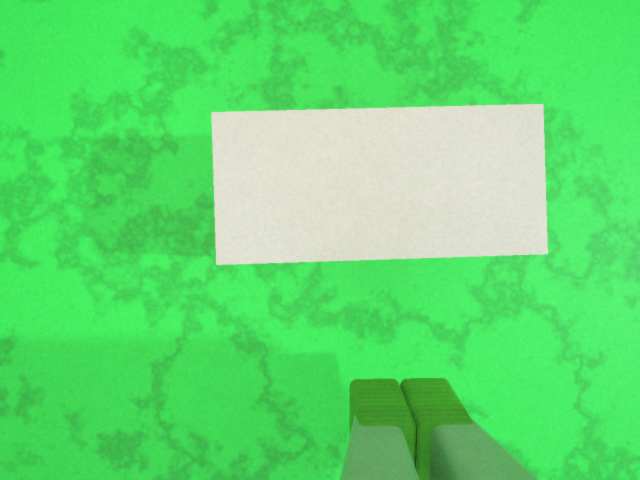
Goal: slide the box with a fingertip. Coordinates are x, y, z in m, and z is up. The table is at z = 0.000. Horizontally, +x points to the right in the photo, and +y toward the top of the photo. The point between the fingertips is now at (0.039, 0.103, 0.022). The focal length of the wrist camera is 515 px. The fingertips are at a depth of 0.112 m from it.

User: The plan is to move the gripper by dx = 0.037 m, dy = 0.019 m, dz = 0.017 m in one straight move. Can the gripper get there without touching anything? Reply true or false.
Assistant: true

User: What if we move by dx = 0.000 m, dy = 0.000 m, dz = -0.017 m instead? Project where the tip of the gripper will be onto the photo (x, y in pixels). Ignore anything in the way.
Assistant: (386, 389)

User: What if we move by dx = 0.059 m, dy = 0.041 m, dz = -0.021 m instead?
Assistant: (609, 225)

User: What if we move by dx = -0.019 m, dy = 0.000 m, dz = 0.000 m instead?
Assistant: (309, 413)

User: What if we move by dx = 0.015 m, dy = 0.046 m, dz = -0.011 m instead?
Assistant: (453, 202)
